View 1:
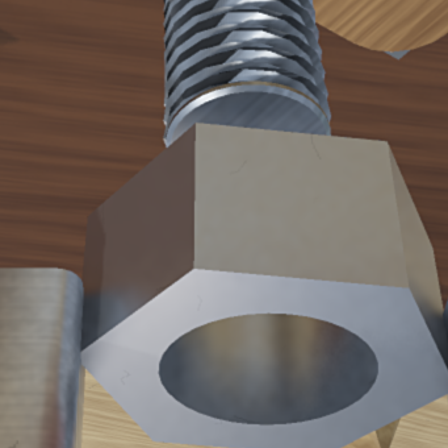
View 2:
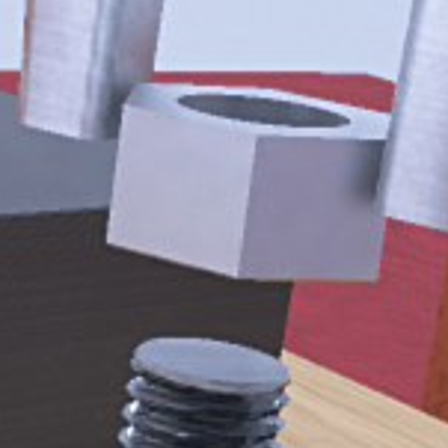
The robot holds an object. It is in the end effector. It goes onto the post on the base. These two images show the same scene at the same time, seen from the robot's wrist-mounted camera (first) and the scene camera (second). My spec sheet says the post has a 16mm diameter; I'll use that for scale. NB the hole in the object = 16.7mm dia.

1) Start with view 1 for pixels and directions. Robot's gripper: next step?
Shift the object 0.6 mm left and 1.9 mm away from the camera. Then push it straight on.
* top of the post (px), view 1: (248, 145)
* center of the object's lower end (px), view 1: (261, 229)
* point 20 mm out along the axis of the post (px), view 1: (262, 333)
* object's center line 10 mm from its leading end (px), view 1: (265, 332)
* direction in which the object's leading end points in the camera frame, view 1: [0.03, -0.73, 0.68]
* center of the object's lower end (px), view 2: (244, 248)
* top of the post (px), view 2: (213, 359)
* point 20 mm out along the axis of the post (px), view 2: (246, 160)
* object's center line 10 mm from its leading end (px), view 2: (258, 147)
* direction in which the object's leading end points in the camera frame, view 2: [-0.10, 0.97, 0.24]
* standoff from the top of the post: 11.1 mm
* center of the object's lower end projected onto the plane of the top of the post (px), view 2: (225, 357)
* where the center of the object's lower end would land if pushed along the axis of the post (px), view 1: (253, 131)
